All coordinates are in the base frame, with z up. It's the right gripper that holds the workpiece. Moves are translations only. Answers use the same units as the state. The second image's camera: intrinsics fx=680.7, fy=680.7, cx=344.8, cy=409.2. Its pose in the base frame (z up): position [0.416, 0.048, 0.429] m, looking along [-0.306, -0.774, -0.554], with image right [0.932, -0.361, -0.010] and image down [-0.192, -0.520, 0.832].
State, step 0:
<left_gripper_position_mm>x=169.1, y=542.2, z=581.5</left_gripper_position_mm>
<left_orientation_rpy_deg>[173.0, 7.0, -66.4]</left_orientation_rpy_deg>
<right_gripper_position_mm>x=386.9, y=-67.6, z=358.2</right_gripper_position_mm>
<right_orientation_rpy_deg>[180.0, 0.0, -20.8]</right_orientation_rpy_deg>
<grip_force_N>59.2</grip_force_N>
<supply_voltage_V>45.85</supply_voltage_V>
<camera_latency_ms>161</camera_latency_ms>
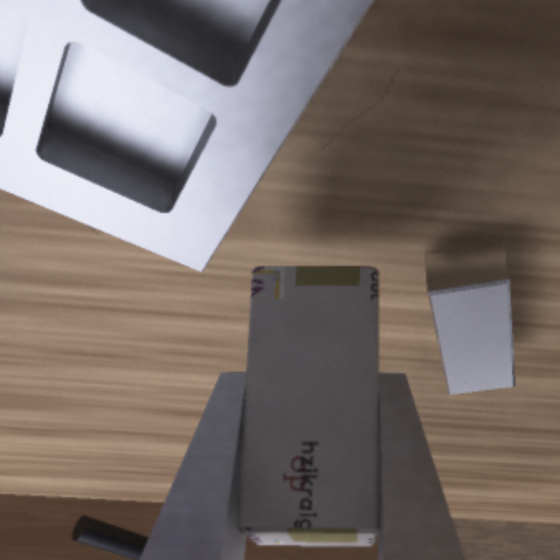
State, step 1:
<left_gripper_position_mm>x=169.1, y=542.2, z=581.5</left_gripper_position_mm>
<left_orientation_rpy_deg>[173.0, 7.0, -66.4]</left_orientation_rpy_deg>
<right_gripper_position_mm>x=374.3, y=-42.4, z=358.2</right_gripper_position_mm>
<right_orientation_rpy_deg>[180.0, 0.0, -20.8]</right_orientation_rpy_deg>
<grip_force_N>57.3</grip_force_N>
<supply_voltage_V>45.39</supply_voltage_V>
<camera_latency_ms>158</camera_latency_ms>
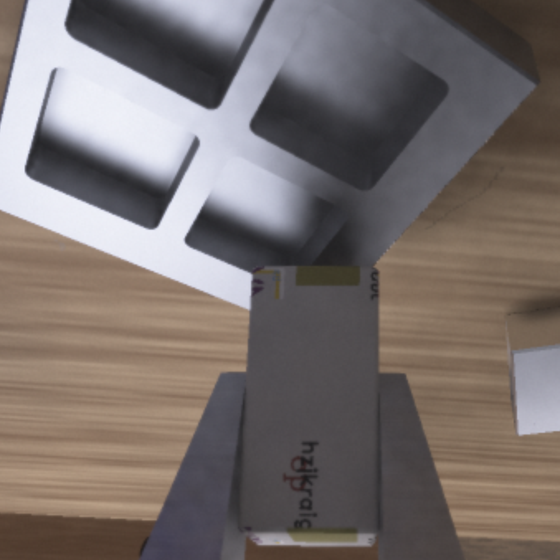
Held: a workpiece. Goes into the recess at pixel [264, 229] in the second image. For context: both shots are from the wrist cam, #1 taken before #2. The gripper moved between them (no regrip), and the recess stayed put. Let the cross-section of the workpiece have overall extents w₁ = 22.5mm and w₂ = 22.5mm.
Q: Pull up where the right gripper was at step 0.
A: x=386.9, y=-67.6, z=358.2
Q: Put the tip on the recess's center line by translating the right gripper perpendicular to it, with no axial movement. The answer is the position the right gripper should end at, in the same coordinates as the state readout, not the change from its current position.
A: x=368.5, y=-30.0, z=358.2
